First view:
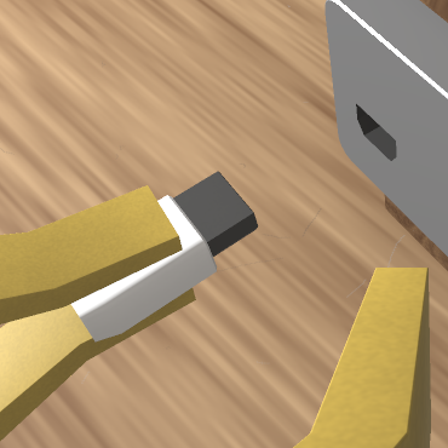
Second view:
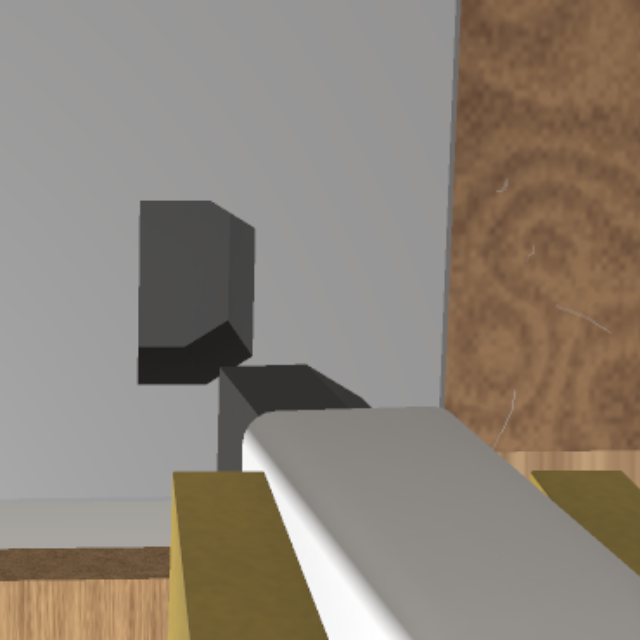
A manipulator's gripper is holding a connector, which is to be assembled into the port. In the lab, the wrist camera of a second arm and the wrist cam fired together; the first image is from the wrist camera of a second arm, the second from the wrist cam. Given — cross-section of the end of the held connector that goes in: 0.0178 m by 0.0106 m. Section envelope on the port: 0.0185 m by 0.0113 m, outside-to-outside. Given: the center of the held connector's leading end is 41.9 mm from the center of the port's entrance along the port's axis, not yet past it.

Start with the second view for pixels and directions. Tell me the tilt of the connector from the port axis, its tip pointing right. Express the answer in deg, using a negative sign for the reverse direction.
-4

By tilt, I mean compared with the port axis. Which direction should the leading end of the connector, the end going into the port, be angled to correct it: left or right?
right

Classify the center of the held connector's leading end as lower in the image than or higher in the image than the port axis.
Lower

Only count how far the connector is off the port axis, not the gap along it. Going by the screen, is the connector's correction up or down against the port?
The correction is up on the screen.

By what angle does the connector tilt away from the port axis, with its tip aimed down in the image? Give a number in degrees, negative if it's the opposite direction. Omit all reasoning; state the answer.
-1

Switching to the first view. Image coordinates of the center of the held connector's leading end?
[240, 203]

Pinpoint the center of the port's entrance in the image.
[376, 135]

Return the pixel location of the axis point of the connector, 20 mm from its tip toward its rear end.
[172, 245]

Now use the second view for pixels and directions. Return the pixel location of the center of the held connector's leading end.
[287, 480]

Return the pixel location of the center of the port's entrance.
[196, 293]

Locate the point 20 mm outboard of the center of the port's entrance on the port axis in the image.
[233, 349]

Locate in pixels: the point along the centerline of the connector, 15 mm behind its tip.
[351, 565]

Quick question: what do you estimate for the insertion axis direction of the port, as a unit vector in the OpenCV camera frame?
[-0.02, -0.15, 0.99]

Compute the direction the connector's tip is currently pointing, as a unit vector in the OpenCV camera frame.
[-0.09, -0.16, 0.98]

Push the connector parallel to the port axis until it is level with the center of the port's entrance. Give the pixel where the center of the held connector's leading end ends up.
[196, 329]

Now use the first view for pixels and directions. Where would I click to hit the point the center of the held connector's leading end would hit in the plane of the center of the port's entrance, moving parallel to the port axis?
[368, 128]

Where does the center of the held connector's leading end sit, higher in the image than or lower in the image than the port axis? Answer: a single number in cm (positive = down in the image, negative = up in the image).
-0.3

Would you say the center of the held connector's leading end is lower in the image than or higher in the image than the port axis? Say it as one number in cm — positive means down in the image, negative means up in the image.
-0.3
